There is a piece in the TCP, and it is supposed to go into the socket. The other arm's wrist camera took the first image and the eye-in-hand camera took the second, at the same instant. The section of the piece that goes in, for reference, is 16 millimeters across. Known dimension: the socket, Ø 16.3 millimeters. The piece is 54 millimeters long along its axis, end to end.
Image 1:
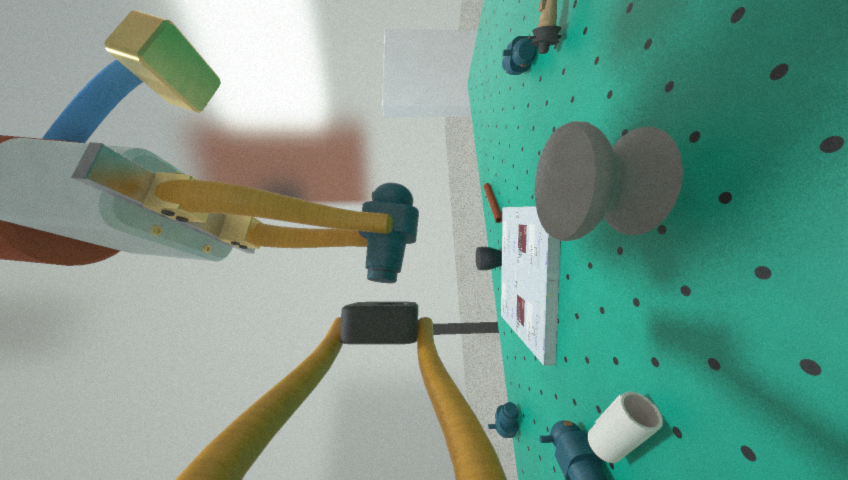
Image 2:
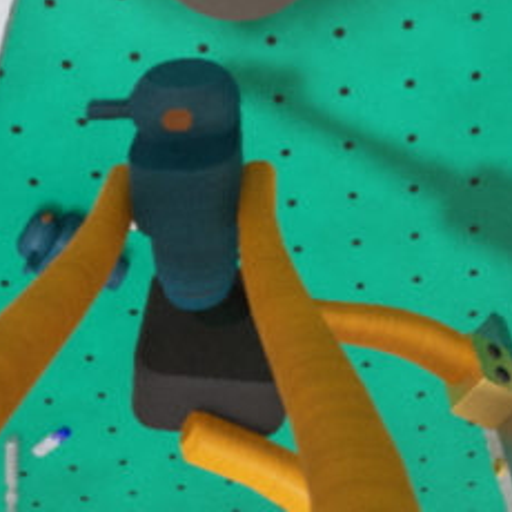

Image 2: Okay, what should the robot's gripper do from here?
Tilt the piece's rear end 8° to the right and 6° toward the viewer, pivoting on its tip. Move the piece 5.5 mm to the right and 6.9 mm away from the viewer. Then push it straight in.
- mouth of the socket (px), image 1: (393, 303)
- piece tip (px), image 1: (381, 280)
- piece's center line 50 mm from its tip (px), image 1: (393, 196)
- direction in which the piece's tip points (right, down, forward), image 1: [-0.09, 0.95, -0.30]
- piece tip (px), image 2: (198, 285)
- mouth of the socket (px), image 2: (219, 299)
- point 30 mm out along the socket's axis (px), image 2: (230, 204)
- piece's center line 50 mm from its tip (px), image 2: (184, 90)
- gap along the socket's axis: 11.5 mm
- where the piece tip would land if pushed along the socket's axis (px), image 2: (195, 321)
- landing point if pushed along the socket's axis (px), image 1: (381, 302)
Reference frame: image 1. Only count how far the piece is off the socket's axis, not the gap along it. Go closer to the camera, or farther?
Closer.
